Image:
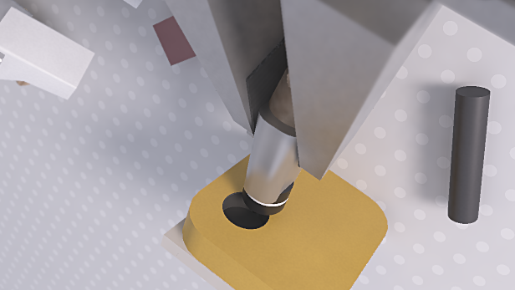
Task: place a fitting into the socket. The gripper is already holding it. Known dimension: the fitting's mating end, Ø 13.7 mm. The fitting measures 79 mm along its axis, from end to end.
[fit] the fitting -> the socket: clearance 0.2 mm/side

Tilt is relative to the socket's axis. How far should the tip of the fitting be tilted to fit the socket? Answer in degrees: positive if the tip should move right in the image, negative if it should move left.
-2°
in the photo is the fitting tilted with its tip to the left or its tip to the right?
right
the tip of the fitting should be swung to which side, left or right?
left
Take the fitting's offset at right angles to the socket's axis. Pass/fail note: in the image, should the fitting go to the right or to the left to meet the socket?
To the left
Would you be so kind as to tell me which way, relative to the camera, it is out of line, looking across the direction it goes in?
Away from the camera
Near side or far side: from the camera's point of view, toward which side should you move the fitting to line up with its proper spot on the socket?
Near side
